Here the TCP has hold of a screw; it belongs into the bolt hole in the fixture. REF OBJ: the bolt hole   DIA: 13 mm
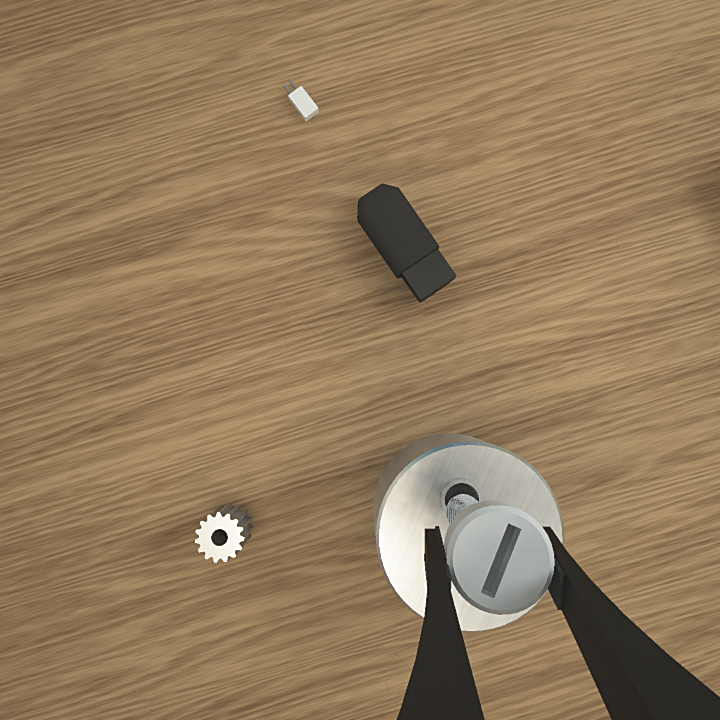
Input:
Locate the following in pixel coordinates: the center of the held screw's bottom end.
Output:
(463, 511)
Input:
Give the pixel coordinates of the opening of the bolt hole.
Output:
(461, 500)
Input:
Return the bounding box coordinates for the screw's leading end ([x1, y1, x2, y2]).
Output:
[446, 494, 480, 528]
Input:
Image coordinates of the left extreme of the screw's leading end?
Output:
(446, 511)
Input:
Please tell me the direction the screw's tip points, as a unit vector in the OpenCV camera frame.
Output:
[0.06, 0.11, 0.99]
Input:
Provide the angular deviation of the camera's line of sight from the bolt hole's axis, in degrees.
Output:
13.2
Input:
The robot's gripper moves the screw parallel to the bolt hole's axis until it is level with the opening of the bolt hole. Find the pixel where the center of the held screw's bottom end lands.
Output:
(452, 499)
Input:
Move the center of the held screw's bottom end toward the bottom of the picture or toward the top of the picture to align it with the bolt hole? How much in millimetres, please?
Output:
0.3 mm down
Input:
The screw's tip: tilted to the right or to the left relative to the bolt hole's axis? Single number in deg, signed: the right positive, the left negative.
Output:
3.7
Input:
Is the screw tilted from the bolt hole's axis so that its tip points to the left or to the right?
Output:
right
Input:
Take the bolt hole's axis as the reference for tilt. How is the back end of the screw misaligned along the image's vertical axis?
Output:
Tilted up
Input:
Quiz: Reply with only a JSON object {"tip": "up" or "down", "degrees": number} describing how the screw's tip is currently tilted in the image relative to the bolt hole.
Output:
{"tip": "down", "degrees": 3.0}
